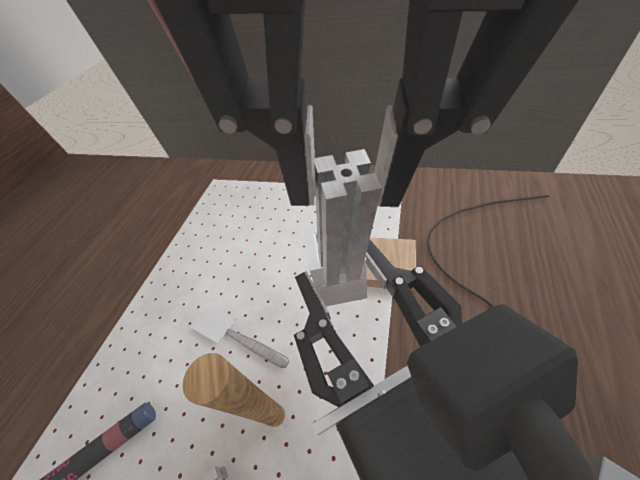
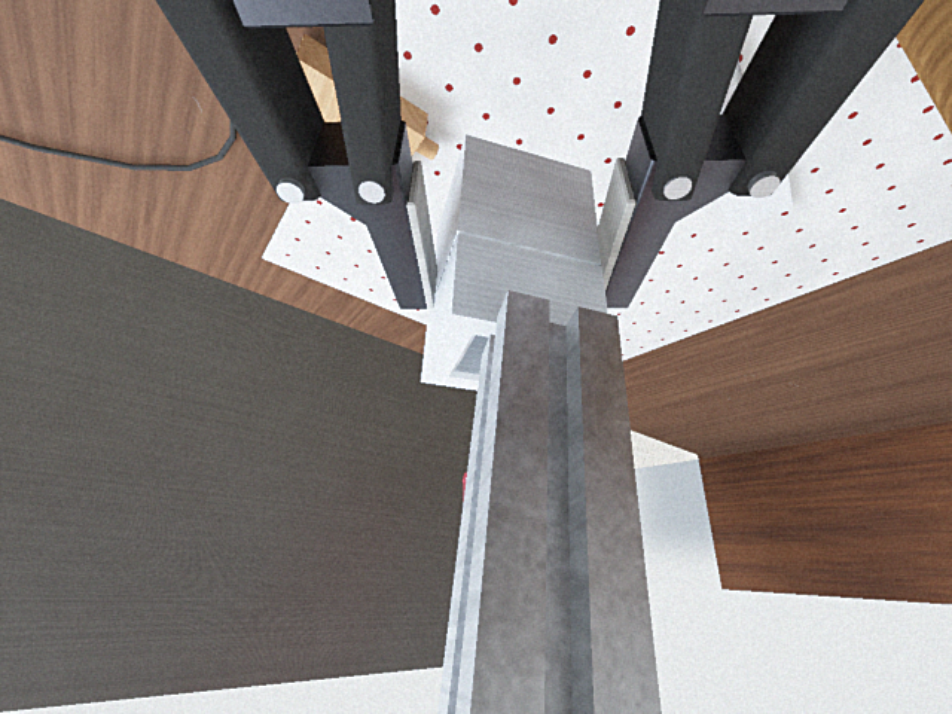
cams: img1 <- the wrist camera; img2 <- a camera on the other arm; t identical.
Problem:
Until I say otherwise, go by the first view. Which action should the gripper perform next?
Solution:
Tilt the held extrusion's tail end 6° left and 7° away from the camera, pivoting on its leading end. Turn it 4° clockwise, as seen from its tail end. Move the held extrusion 1 mm left and 22 mm away from the camera. Then guide it straight in.

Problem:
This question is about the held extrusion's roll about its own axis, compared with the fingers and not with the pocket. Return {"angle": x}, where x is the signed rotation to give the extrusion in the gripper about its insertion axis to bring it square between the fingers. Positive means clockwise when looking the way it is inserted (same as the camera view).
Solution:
{"angle": 15}

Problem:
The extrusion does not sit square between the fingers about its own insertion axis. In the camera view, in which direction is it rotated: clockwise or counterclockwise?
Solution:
Counterclockwise

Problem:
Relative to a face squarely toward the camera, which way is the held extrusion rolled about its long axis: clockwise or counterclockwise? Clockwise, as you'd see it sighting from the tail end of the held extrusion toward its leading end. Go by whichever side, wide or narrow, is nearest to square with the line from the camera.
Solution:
Counterclockwise
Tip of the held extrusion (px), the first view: (338, 267)
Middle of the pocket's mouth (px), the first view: (332, 242)
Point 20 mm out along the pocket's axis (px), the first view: (329, 222)
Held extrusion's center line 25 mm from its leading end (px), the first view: (340, 246)
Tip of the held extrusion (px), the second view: (544, 337)
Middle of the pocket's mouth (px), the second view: (505, 365)
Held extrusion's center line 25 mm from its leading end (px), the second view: (541, 460)
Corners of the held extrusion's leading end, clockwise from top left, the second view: (508, 289), (617, 315), (573, 374), (481, 355)
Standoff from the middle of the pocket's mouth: 4 mm
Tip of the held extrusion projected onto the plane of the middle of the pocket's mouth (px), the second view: (543, 318)
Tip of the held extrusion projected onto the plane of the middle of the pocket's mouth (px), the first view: (339, 271)
